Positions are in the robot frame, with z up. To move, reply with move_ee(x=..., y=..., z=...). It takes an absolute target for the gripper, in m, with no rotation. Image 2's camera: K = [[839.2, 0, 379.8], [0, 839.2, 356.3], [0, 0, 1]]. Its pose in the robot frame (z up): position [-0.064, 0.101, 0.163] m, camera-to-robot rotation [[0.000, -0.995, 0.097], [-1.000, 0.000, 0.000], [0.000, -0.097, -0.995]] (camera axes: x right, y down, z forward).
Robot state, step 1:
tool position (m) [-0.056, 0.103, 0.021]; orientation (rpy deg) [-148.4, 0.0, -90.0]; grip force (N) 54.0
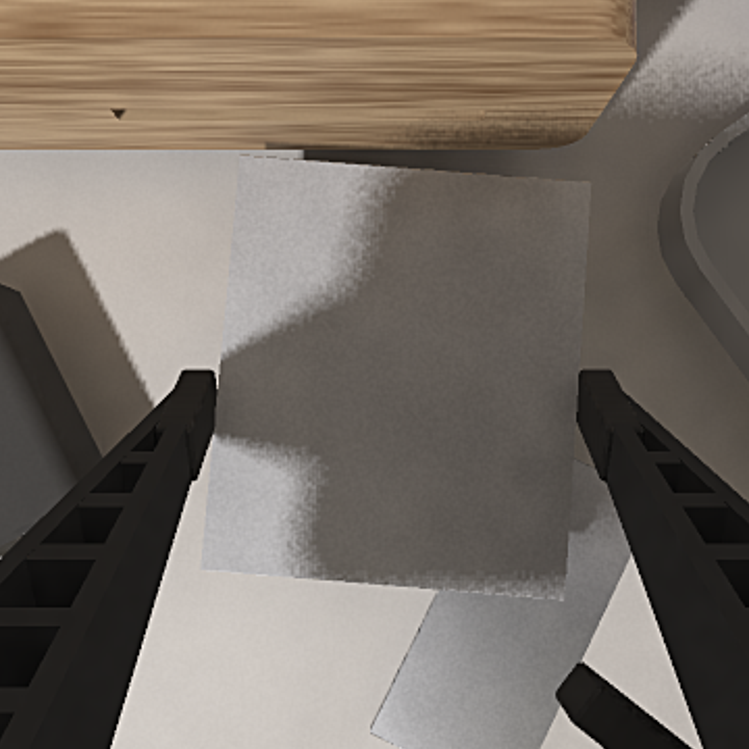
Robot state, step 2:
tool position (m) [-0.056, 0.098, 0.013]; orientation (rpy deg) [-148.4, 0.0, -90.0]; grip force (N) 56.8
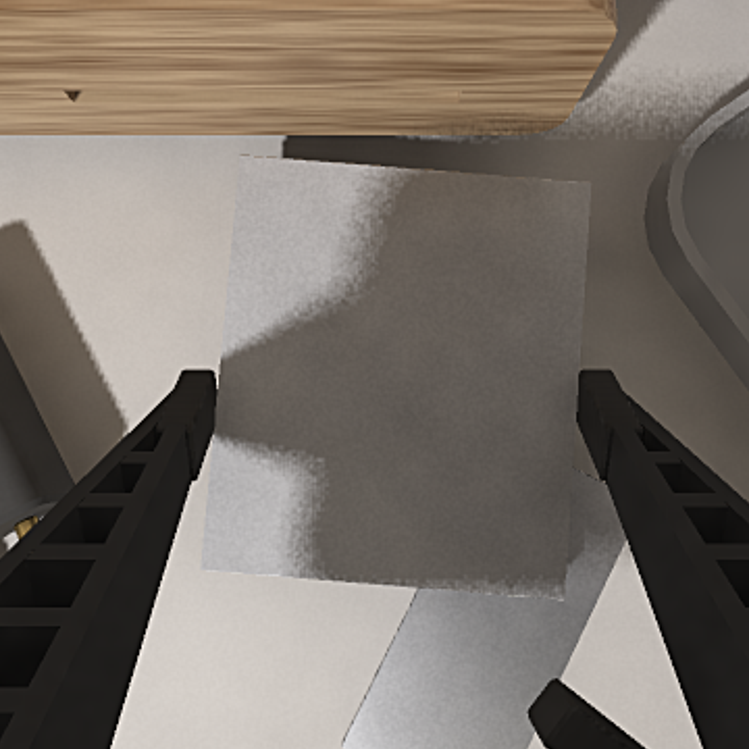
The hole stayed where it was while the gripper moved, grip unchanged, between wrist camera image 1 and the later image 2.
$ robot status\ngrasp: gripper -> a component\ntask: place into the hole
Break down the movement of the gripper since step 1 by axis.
[0.000, -0.005, -0.008]

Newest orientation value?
[-148.4, 0.0, -90.0]
